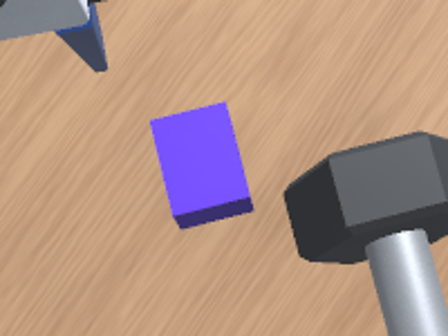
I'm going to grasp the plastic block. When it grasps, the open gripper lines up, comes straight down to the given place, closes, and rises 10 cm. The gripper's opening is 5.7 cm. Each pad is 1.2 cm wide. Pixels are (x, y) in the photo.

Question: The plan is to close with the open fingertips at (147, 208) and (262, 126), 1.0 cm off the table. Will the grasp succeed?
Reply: Yes.
